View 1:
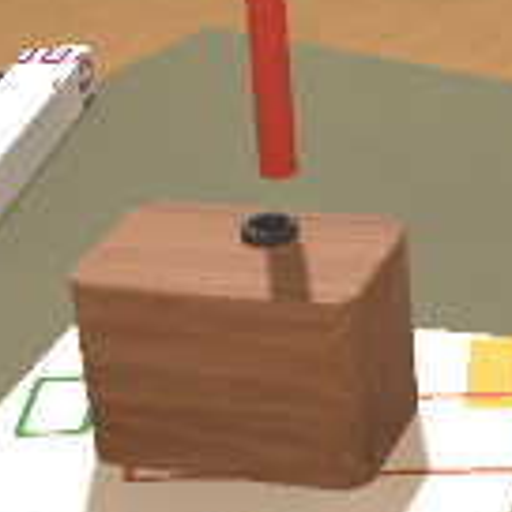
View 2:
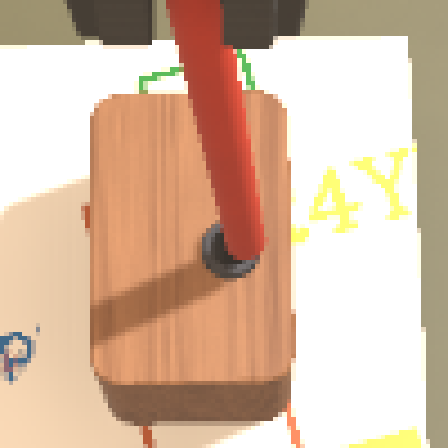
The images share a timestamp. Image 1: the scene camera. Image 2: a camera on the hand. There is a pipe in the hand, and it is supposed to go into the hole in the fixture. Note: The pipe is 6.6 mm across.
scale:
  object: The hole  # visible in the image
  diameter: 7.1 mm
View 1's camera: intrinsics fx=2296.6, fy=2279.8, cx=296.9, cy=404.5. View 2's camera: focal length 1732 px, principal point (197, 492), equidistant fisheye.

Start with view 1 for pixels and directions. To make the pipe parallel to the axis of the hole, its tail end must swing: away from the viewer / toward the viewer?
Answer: away
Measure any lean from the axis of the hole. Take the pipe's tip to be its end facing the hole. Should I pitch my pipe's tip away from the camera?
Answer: No.
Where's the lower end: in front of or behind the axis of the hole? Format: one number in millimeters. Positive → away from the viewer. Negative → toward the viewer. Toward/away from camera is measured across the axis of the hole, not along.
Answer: 1.7
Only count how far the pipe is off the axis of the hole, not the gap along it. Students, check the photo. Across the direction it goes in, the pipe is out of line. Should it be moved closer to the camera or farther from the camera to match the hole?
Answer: Closer
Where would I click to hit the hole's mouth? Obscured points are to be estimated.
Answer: (268, 223)
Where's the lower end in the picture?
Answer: (278, 171)
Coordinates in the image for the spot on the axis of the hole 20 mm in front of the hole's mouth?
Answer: (257, 116)
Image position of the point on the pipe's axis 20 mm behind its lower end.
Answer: (270, 64)
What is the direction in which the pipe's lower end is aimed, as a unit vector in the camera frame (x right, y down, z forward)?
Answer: [0.06, 0.84, 0.53]
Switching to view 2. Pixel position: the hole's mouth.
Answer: (230, 246)
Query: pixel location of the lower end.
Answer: (245, 241)
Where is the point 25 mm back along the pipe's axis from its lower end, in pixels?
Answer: (237, 199)
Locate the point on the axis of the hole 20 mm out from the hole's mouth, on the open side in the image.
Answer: (228, 210)
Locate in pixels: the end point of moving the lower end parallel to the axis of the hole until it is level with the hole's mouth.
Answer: (245, 256)
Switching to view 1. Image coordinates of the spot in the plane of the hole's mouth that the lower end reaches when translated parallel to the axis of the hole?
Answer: (283, 217)
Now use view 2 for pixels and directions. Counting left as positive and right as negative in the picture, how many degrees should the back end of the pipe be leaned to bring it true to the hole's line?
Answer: -3°
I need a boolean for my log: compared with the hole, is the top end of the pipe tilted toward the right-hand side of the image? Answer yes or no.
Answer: no
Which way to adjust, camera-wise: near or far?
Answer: Far.
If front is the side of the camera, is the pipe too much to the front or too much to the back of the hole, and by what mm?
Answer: Too much to the front, 1.8 mm.
